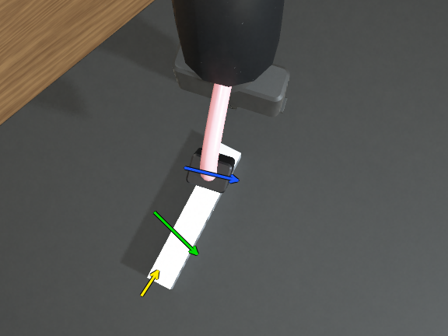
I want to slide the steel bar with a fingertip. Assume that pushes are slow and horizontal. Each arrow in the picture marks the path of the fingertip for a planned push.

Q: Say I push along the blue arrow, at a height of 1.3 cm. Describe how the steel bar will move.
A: It slides, and turns clockwise by about 25° (seen from above).
